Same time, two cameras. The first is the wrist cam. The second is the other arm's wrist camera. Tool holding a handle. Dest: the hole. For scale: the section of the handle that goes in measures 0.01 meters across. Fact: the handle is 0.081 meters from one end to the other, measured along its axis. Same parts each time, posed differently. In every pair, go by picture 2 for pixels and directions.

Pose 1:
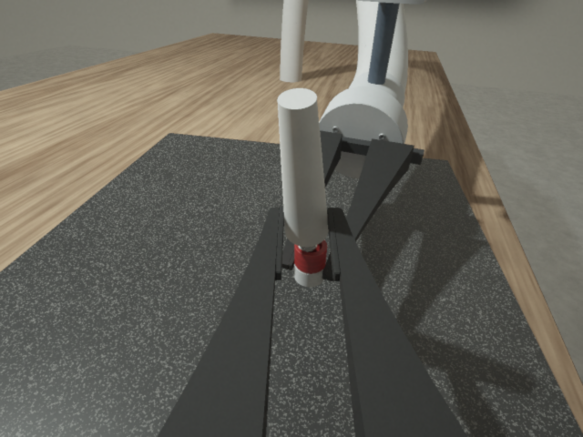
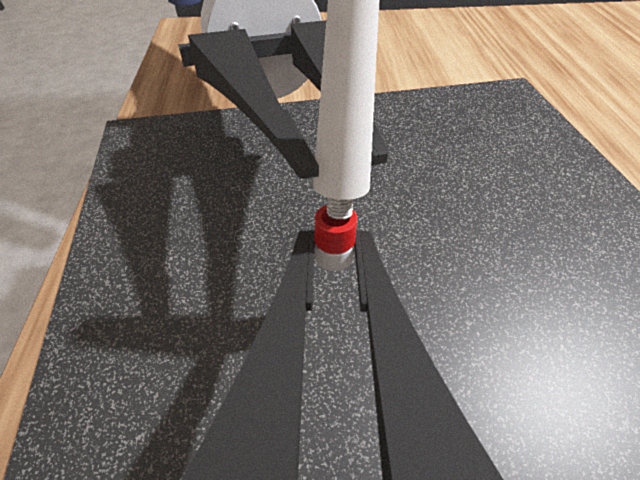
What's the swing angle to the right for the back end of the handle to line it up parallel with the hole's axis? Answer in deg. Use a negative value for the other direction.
-1
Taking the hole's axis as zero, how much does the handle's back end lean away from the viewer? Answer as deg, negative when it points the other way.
+11
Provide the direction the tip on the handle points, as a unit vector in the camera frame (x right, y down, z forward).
[-0.03, 0.82, 0.58]

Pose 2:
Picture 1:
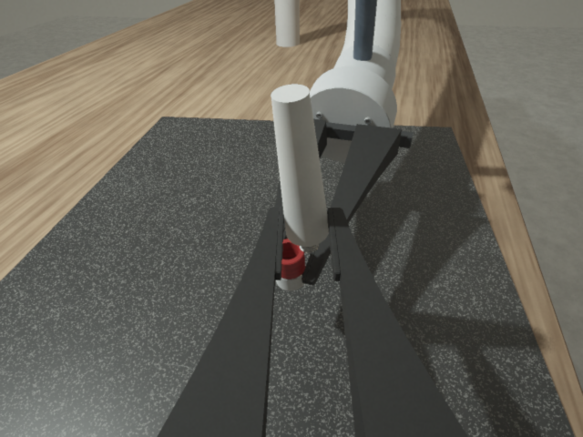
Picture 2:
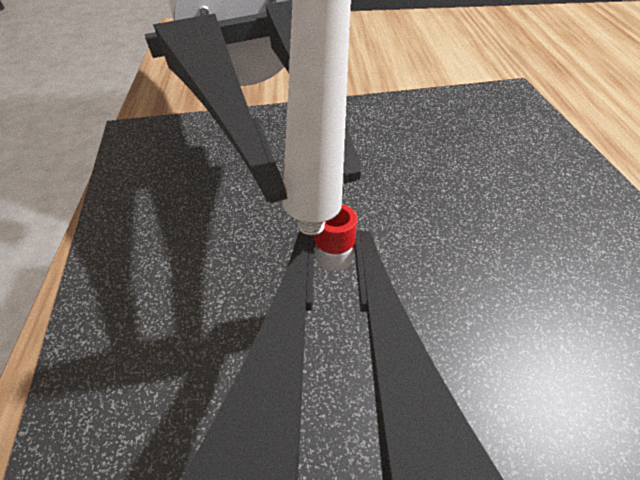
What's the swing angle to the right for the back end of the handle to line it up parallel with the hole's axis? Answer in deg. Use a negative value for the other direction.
-3
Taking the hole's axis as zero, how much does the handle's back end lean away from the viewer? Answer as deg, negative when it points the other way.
+1
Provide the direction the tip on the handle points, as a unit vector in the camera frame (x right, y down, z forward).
[-0.05, 0.70, 0.71]

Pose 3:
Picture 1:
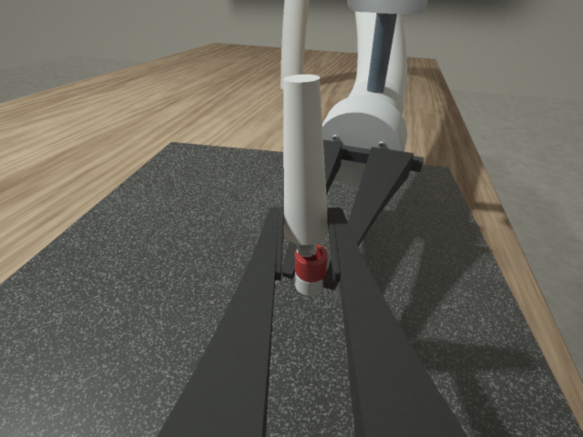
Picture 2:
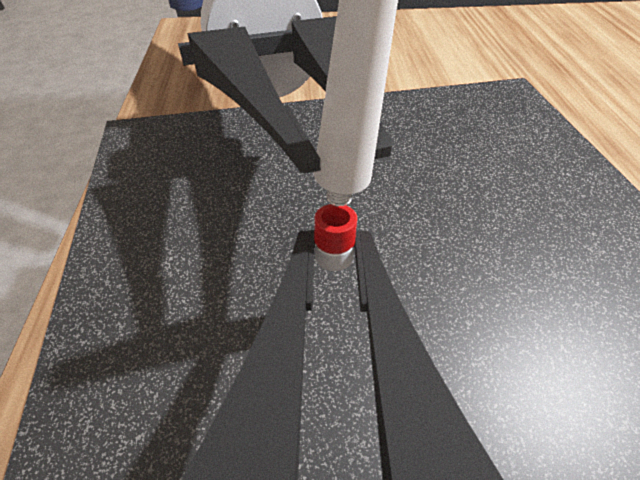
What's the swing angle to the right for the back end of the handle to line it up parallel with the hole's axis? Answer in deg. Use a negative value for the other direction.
-4
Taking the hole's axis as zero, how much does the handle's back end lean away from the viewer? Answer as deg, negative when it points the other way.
-3
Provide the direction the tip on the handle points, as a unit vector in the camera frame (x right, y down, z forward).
[-0.07, 0.64, 0.76]

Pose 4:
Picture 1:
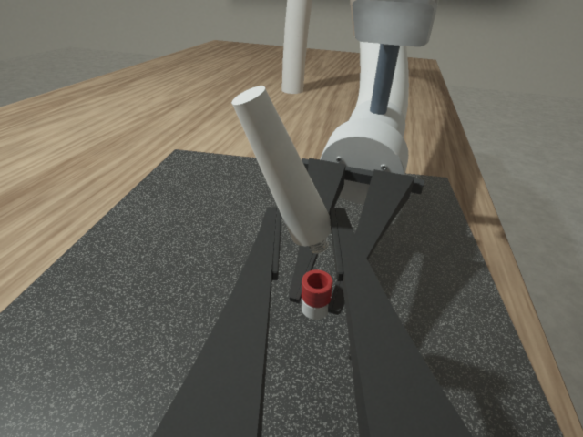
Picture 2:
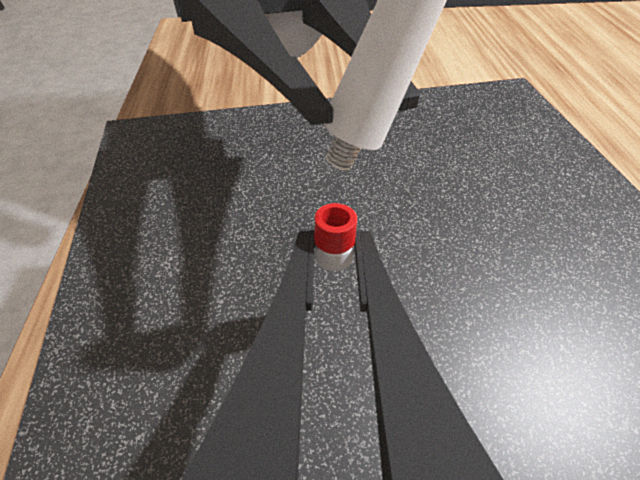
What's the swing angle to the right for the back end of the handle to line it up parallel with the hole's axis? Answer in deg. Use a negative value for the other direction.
-20
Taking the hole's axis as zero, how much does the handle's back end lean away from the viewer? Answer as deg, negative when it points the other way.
+9
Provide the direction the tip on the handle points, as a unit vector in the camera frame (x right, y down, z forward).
[-0.36, 0.73, 0.58]

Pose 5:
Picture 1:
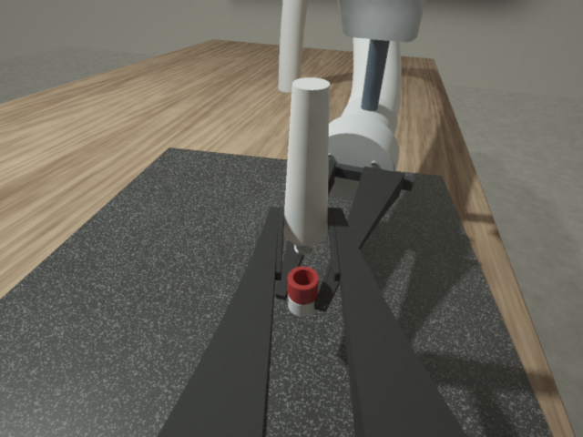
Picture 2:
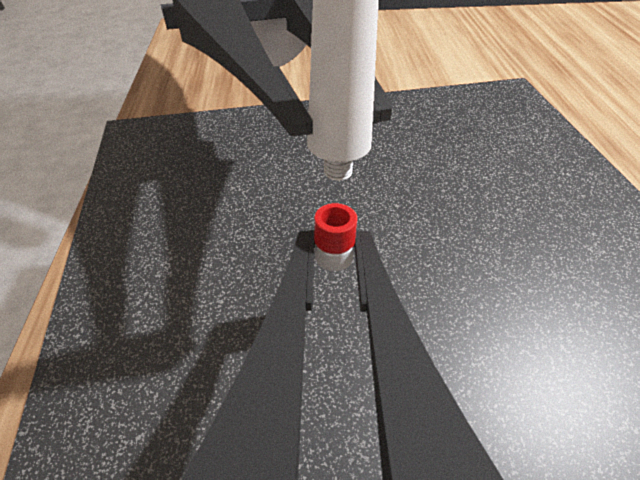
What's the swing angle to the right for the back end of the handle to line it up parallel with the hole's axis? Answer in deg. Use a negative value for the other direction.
0
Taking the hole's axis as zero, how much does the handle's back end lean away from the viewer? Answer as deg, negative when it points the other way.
0
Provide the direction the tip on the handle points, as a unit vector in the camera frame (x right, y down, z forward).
[0.00, 0.69, 0.72]

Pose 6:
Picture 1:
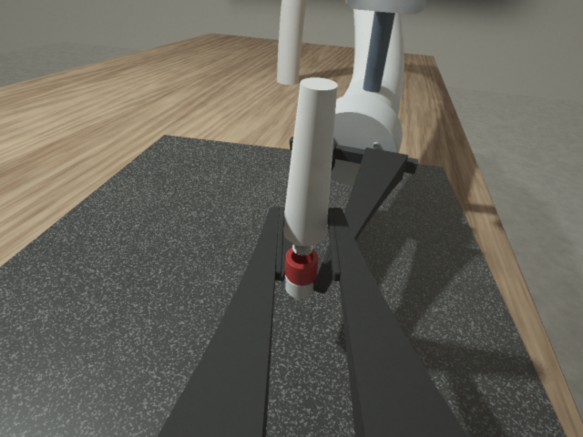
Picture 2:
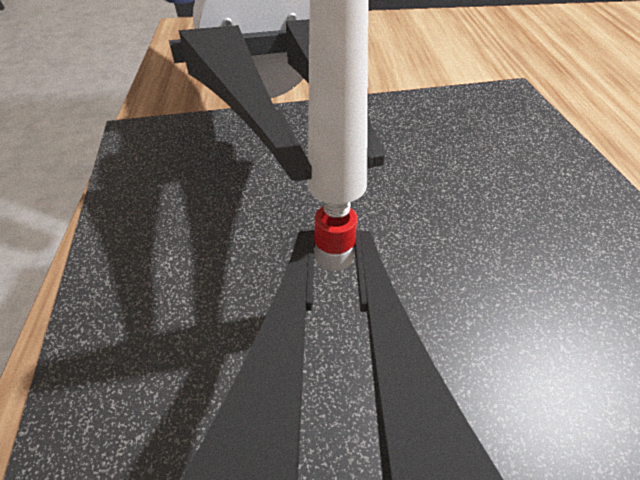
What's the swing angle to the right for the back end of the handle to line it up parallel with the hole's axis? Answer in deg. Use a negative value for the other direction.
+2
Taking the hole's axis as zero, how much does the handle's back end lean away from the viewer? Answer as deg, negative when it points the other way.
-1
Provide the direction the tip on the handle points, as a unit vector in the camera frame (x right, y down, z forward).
[0.02, 0.69, 0.73]
